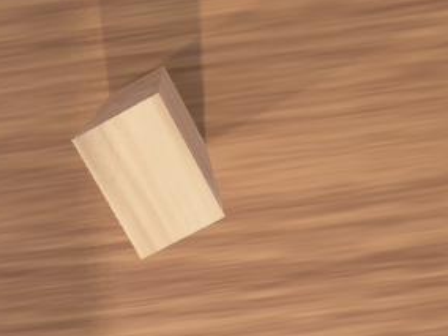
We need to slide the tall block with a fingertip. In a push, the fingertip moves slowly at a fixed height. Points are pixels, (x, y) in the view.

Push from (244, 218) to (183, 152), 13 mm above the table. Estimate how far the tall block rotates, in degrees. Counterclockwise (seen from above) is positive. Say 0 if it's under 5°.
0
